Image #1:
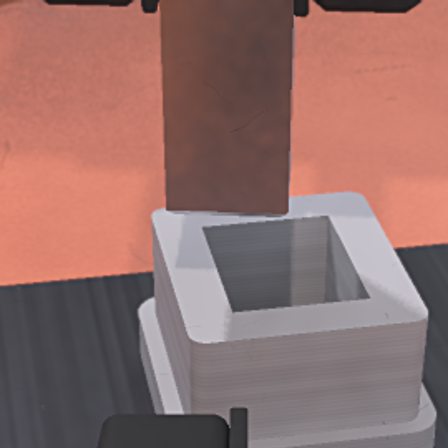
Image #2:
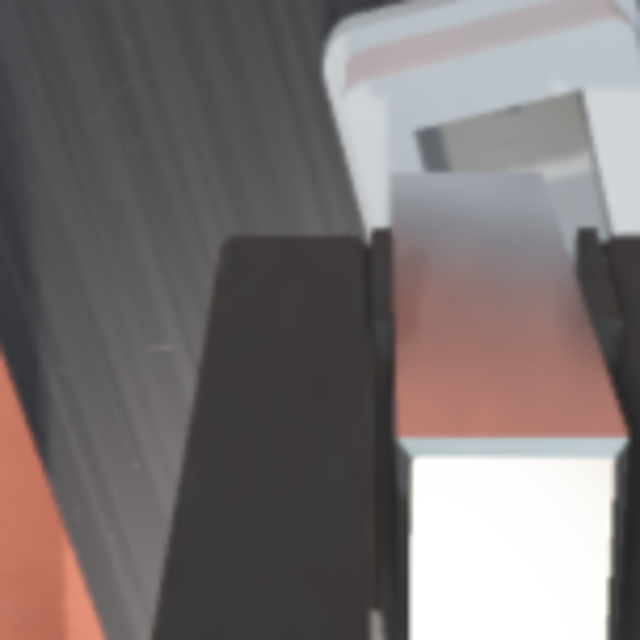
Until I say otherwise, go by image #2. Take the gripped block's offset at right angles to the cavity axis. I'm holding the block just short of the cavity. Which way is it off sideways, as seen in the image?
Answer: Left.
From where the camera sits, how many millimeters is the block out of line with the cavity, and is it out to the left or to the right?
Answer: 6 mm, to the left
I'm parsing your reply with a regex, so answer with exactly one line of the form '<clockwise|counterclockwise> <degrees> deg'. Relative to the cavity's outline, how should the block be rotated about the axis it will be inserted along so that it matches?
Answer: counterclockwise 14.3 deg
